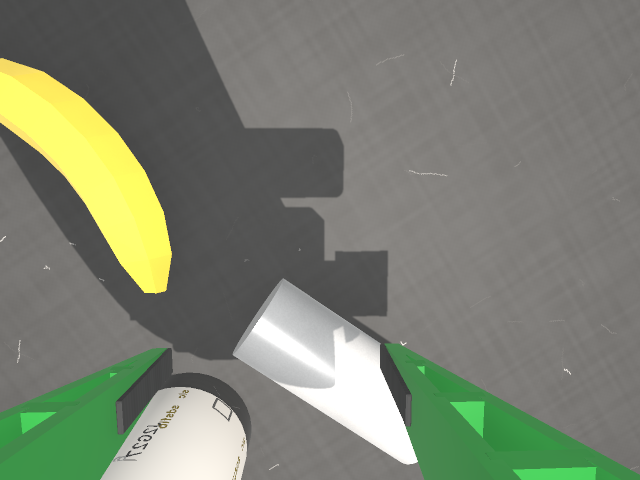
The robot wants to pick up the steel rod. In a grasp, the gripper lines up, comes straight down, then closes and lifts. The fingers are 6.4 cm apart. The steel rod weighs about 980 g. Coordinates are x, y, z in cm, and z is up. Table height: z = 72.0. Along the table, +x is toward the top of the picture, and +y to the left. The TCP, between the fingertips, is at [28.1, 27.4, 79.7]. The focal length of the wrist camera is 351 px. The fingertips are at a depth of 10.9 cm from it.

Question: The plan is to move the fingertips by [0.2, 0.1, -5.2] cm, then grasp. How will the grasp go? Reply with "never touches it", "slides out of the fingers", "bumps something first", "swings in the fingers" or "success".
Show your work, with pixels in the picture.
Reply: Open fingertips: [214, 305] and [355, 303]
Their height above the table: 2.5 cm
Way in: clear.
The fingers overlap it by 1.5 cm from their tips.
They meet a corner or a slope.
That's too steep for friction to hold.
Answer: slides out of the fingers
